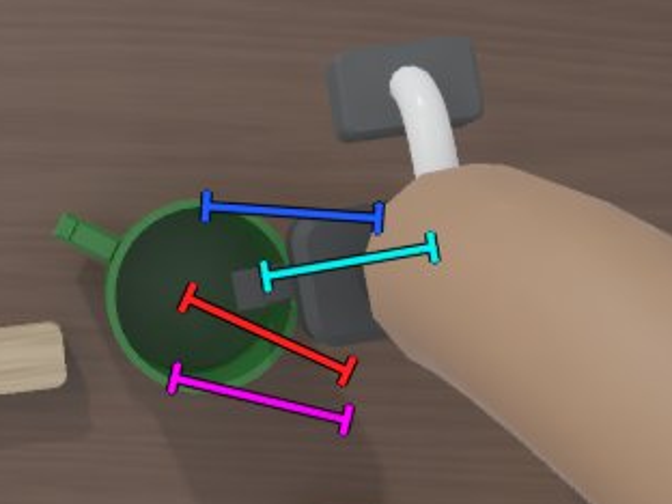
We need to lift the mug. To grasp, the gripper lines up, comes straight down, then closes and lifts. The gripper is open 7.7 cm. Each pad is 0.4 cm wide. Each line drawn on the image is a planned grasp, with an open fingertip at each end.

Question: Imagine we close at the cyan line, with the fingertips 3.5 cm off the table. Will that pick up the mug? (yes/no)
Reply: yes
